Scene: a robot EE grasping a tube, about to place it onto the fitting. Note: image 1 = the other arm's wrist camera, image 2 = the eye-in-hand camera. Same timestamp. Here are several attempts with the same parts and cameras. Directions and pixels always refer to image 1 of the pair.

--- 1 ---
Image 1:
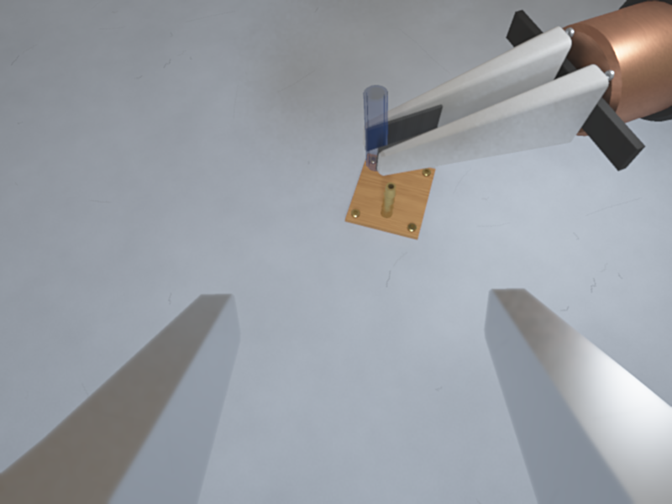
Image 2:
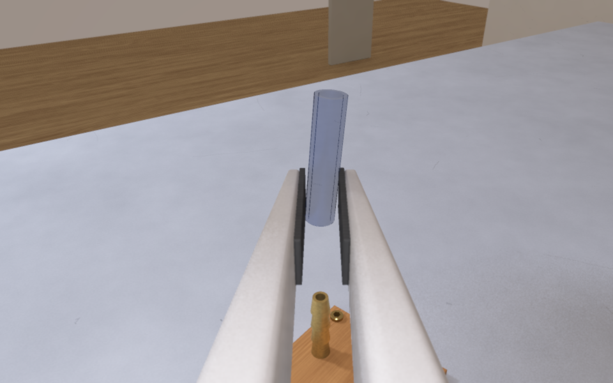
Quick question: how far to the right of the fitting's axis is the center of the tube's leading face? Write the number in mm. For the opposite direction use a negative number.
-9.7
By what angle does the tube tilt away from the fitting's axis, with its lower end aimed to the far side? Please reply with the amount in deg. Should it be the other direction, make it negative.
-2.8
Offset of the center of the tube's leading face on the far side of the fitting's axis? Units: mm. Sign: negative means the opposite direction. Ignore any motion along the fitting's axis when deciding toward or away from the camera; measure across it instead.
-6.2
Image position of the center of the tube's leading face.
(376, 163)
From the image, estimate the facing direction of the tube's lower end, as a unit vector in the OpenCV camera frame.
[0.08, 0.51, 0.86]

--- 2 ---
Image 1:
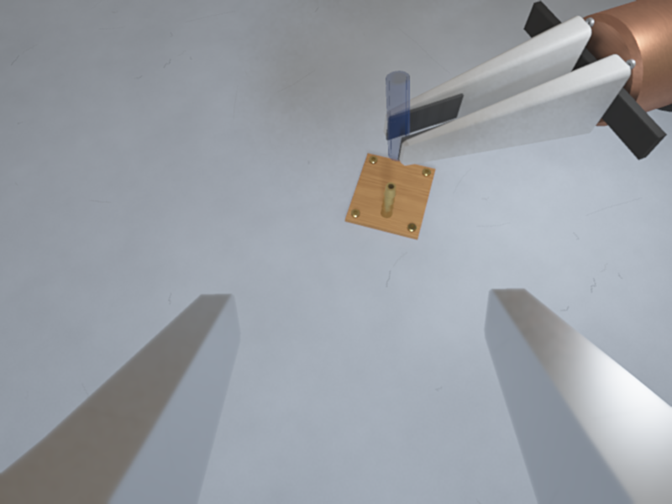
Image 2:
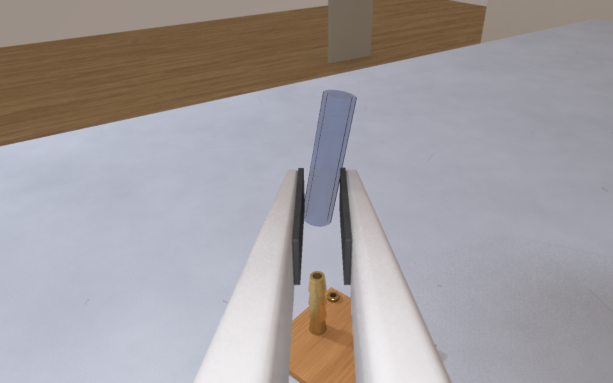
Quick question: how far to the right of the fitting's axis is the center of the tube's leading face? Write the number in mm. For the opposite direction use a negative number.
1.2
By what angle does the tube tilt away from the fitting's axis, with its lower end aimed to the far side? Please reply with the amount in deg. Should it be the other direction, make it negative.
-6.5
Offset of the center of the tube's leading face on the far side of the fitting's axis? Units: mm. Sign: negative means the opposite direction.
0.7
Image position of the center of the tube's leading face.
(398, 154)
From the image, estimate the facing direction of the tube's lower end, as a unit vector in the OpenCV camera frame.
[0.12, 0.57, 0.82]

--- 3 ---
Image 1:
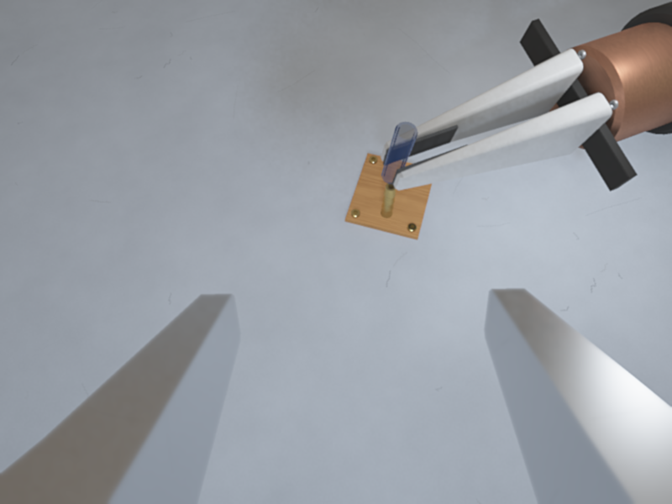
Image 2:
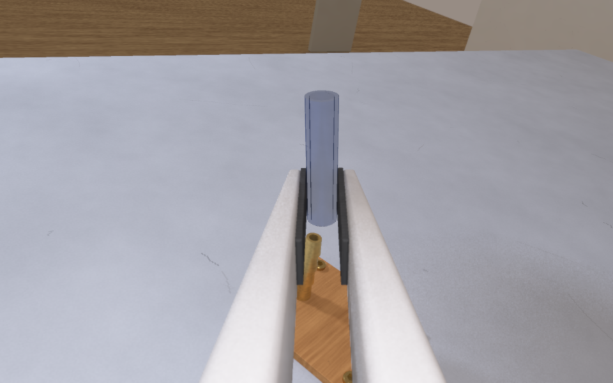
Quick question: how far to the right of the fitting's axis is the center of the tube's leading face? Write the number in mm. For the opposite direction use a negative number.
-1.0
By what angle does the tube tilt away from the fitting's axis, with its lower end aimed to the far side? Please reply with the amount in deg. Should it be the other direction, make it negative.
9.4
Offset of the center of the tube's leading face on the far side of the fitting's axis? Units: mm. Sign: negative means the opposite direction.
1.0
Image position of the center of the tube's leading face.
(391, 175)
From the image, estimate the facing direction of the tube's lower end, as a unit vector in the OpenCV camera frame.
[-0.04, 0.29, 0.96]

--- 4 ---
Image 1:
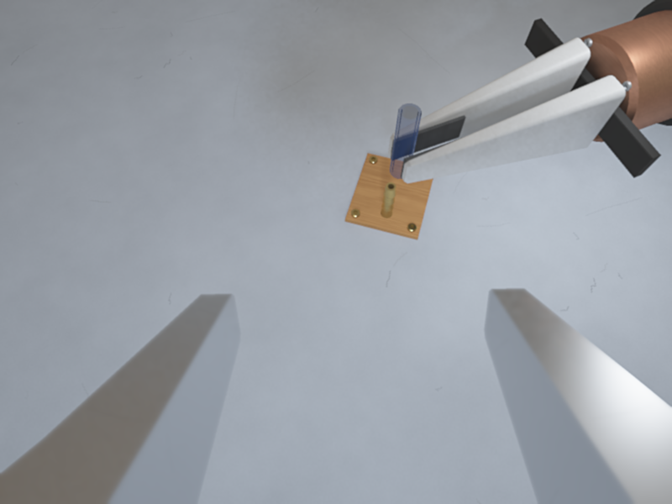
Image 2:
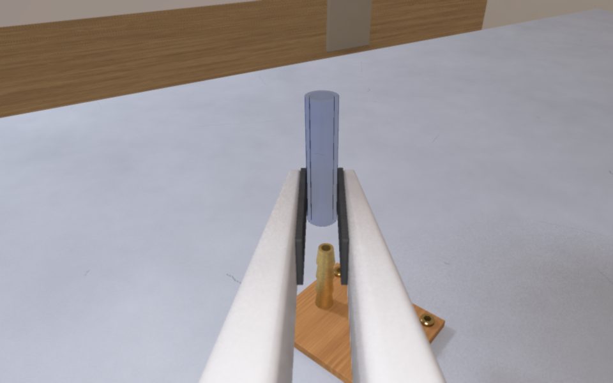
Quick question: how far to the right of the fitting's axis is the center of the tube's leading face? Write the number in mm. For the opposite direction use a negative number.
3.3
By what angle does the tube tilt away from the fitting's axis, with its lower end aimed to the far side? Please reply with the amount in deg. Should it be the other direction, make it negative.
1.8
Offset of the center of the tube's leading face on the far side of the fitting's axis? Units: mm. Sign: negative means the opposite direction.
-0.1
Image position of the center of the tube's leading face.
(399, 171)
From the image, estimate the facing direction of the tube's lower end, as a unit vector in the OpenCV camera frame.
[0.02, 0.43, 0.90]
